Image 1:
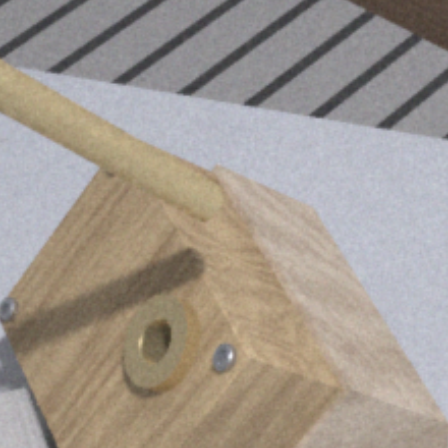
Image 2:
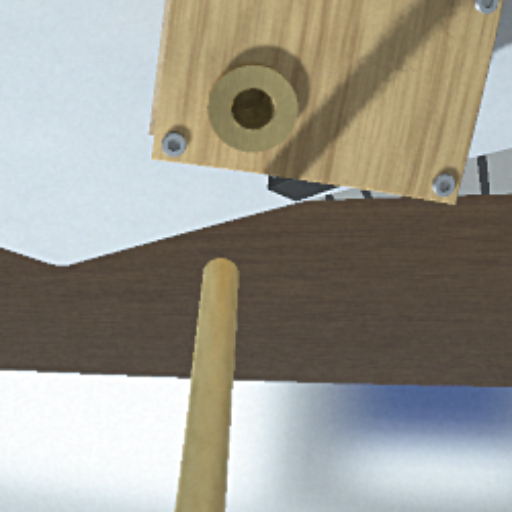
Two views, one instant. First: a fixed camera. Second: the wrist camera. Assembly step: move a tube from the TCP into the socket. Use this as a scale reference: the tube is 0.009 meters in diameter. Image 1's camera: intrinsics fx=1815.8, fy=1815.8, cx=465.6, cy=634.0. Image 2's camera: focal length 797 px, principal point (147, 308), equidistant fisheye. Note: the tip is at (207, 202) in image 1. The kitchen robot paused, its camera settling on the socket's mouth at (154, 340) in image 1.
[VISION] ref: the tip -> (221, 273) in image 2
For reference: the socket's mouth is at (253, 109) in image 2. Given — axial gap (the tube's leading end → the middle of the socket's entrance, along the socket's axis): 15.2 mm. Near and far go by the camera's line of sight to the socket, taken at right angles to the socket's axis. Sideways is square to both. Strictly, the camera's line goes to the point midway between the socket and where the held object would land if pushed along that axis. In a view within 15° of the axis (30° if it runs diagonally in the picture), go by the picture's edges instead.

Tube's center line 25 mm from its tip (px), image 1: (130, 159)
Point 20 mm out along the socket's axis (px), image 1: (88, 318)
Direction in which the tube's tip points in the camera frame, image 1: [0.54, 0.17, 0.83]
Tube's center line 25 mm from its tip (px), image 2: (216, 330)
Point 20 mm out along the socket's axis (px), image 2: (259, 129)
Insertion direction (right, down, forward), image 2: [0.05, -0.47, 0.88]
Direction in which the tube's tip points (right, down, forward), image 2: [0.12, -0.56, 0.82]
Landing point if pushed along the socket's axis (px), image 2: (219, 249)
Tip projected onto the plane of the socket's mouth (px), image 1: (256, 223)
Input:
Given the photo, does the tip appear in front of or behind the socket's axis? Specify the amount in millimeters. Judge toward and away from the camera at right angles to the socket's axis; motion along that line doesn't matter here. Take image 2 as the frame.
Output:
37 mm behind
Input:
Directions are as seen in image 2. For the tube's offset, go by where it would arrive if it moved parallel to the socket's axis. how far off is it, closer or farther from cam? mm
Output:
farther, 37 mm
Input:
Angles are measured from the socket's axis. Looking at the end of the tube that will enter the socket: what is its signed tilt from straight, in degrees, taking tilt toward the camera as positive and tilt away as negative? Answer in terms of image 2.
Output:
5°
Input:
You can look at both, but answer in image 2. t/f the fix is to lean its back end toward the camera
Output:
true
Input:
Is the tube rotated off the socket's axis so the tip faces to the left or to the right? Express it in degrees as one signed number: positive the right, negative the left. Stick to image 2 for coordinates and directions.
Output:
5
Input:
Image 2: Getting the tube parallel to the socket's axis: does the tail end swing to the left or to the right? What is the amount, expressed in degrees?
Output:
5 deg right
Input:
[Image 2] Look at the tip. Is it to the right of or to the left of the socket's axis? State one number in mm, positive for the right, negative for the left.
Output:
-15
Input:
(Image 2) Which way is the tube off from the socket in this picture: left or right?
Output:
left
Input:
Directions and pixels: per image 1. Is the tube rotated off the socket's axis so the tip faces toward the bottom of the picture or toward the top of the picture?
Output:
Down
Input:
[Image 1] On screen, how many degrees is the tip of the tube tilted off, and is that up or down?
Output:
4°, down
